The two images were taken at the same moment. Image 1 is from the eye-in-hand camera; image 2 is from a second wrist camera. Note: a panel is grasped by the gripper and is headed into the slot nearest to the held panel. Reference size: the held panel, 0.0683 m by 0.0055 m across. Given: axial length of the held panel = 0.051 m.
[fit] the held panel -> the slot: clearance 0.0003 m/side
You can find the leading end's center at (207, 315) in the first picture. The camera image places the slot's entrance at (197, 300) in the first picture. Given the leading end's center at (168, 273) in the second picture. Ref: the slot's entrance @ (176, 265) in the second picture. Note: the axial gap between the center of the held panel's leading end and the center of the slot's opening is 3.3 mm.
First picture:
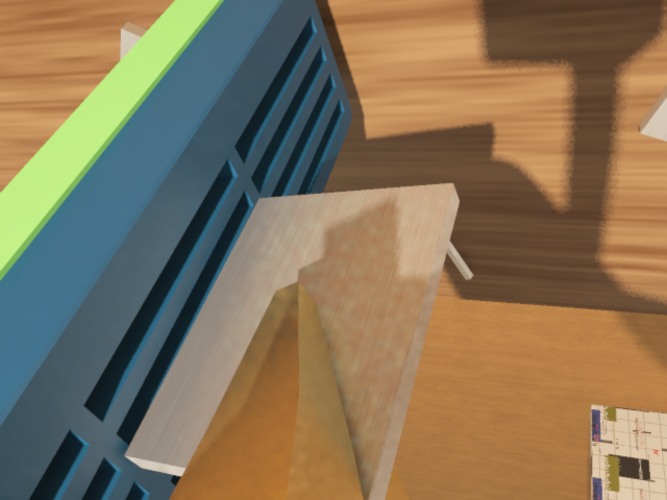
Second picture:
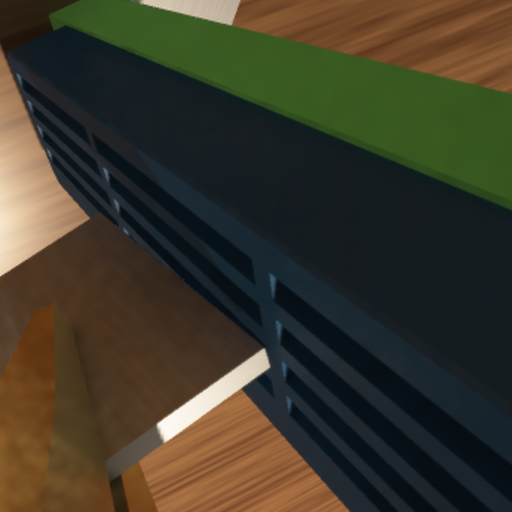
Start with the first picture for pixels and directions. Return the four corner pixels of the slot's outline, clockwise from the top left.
(244, 189), (254, 206), (132, 449), (115, 434)
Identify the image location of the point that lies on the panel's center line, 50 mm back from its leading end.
(418, 323)
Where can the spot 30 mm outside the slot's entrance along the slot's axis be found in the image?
(316, 302)
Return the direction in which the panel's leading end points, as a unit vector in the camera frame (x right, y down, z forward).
[-0.87, 0.02, 0.48]
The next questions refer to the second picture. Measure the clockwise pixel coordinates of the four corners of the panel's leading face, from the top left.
(100, 211), (265, 347), (271, 366), (107, 227)
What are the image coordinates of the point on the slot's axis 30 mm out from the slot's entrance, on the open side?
(63, 326)
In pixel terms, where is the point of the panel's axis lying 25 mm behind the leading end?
(77, 334)
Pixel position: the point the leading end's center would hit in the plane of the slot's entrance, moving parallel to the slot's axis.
(180, 266)
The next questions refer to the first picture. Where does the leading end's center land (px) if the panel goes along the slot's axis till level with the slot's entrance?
(195, 314)
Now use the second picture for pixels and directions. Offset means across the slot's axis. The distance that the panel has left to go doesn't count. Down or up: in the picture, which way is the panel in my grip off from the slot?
down
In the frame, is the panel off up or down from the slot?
down
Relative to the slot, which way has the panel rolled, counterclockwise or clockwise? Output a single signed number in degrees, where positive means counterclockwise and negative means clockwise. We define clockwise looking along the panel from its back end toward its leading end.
2.2
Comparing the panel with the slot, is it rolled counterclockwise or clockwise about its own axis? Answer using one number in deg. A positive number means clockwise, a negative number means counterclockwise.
-2.2
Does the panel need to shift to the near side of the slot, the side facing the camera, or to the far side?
far
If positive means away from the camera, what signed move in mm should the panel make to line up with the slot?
+3 mm
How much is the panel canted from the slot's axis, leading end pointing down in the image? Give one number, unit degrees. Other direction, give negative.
-5.5
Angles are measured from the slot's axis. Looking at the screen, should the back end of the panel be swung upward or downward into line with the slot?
upward
